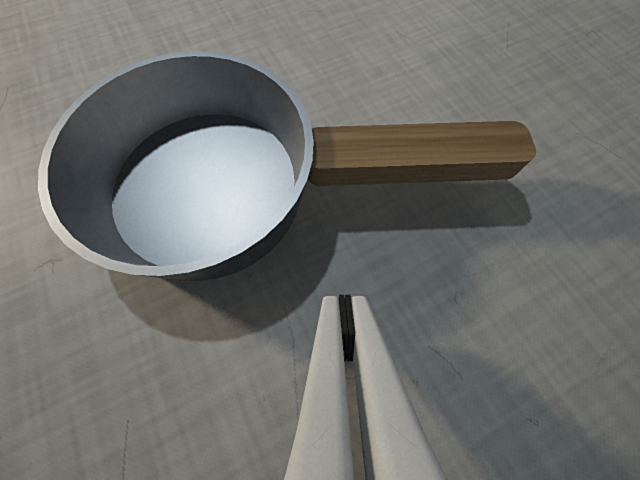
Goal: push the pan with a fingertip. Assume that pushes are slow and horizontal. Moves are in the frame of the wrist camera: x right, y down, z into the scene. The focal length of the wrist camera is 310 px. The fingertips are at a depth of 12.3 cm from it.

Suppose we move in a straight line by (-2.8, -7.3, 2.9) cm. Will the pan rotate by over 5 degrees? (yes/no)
yes

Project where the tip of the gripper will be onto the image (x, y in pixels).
(282, 145)

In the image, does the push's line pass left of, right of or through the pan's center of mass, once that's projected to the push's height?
Right of it
